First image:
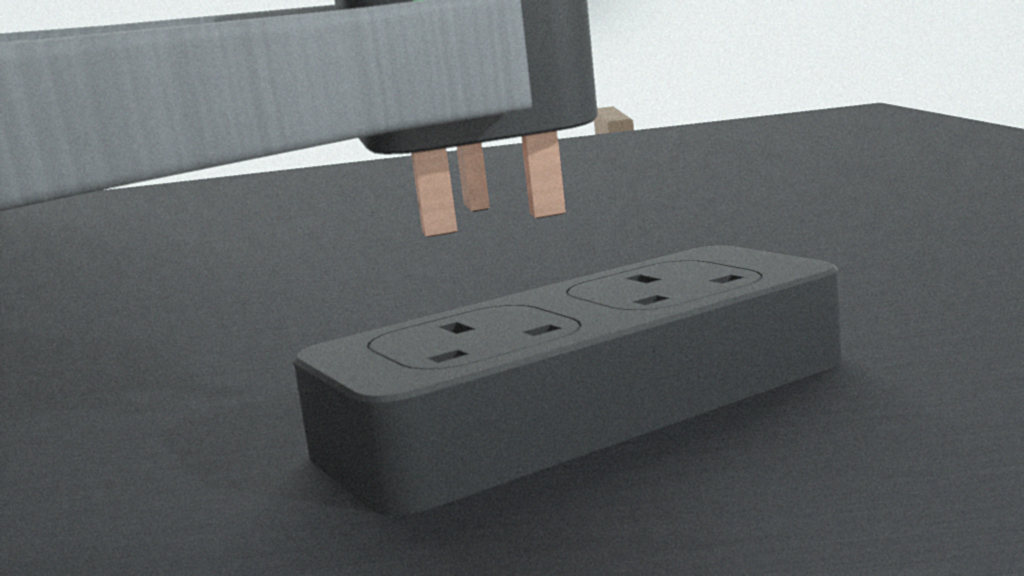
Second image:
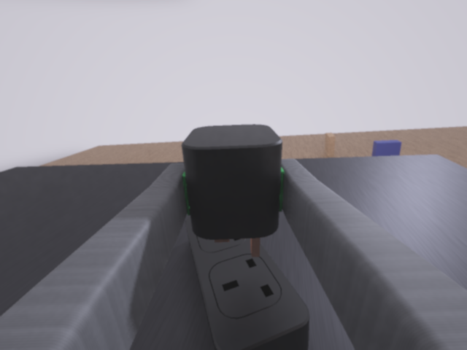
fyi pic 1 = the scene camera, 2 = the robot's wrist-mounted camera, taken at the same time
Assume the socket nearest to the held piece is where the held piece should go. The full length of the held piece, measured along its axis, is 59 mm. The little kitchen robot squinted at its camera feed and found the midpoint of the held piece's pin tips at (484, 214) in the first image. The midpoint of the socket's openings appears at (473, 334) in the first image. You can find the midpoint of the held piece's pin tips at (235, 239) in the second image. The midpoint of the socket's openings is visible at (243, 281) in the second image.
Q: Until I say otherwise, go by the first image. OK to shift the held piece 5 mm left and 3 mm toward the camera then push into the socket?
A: Not yet. Tilt the held piece's upper end 4 deg away from the camera, pivoting on its leading end. Twist it 18 deg counterclockwise, as seen from its upper end. Then make that move, and slide it straight in.
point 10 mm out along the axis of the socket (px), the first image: (467, 287)
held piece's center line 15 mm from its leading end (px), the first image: (475, 142)
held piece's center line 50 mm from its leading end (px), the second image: (232, 152)
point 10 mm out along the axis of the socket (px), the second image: (241, 267)
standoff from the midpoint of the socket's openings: 24 mm
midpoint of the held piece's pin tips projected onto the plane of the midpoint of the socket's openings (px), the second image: (239, 273)
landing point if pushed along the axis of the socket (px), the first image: (497, 327)
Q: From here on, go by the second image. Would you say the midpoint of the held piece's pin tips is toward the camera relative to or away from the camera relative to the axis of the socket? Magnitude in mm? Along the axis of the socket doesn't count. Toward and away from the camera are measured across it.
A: away, 6 mm
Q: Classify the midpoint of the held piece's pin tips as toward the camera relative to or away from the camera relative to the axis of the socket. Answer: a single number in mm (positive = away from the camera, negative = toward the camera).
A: 6
